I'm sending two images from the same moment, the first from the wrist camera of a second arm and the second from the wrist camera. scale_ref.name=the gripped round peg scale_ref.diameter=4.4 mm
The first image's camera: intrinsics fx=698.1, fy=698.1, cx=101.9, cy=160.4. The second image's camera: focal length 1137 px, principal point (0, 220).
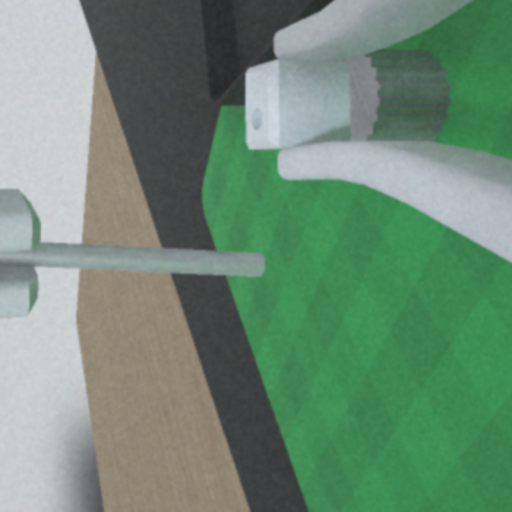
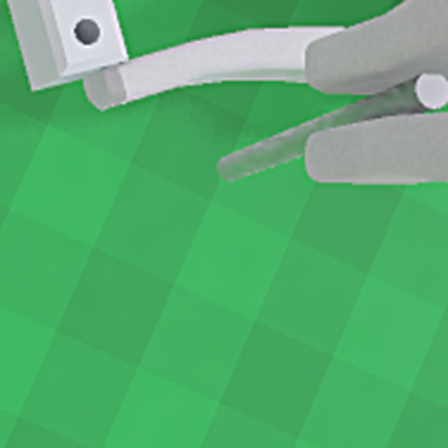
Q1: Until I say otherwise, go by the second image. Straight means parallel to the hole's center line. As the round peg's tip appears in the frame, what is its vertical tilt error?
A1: Tip tilted down
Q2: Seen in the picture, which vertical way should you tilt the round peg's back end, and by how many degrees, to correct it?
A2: Down, 5°
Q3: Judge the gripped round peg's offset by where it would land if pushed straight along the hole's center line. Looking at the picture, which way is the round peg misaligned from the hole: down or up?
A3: Down
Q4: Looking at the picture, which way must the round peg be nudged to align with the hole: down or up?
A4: Up
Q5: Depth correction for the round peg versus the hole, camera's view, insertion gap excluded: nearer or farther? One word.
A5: nearer
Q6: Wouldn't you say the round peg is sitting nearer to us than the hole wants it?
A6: No
